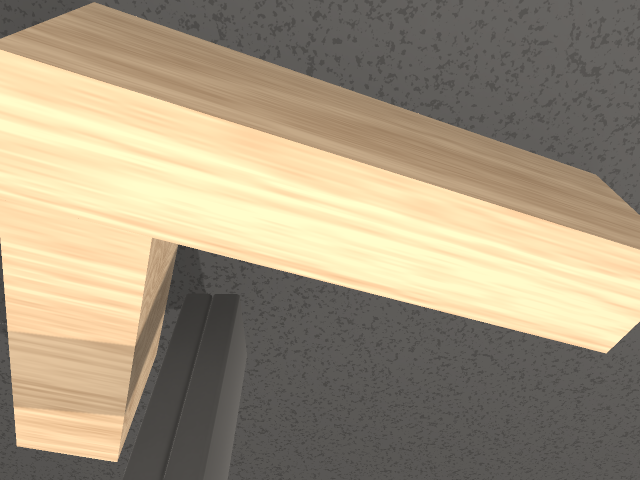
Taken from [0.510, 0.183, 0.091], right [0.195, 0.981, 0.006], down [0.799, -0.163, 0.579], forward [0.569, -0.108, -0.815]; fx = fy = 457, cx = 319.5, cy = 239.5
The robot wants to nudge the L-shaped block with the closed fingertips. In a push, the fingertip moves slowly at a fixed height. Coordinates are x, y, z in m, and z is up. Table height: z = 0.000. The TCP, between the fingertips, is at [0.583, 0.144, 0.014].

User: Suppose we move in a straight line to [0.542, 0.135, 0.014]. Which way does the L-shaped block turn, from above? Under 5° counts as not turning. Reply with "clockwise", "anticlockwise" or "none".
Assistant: clockwise

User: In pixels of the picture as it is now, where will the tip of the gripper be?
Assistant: [100, 181]

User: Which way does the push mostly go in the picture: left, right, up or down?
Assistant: up

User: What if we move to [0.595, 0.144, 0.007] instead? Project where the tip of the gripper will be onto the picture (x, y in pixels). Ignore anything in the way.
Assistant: [236, 335]

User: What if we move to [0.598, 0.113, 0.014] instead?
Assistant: [121, 381]

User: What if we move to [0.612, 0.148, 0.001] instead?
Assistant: [268, 358]
